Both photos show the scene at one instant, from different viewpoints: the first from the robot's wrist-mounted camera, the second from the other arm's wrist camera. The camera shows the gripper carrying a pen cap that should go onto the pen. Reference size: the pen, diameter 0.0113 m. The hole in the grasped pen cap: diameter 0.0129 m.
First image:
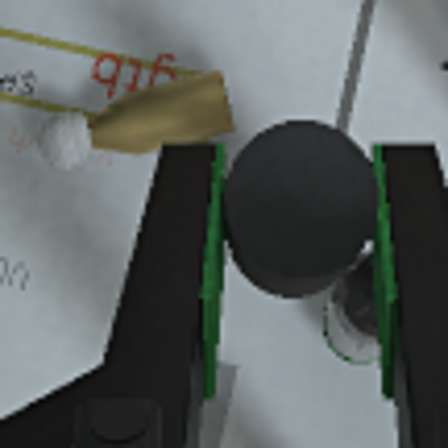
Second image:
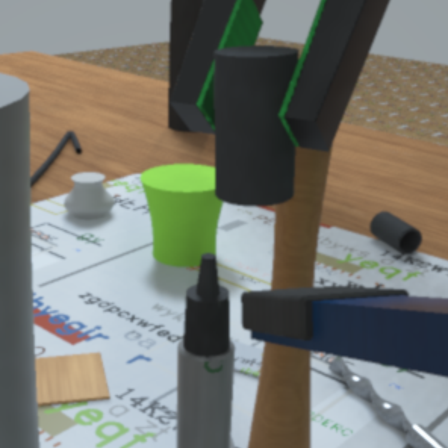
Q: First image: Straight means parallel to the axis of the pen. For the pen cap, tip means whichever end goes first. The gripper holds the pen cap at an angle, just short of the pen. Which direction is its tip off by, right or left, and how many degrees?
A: Left, 2 degrees
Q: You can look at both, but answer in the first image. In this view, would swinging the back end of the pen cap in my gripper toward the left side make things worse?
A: No
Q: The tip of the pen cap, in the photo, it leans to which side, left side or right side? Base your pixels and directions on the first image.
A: left
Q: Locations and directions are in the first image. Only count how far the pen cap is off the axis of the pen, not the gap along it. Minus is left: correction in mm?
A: 12.8 mm
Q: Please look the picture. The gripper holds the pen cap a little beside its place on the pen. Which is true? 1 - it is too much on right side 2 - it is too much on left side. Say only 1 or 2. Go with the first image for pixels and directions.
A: 2
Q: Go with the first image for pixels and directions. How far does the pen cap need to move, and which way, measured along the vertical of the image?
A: 5.0 mm toward the bottom
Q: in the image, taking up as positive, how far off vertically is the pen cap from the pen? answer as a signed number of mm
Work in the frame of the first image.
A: +5.0 mm
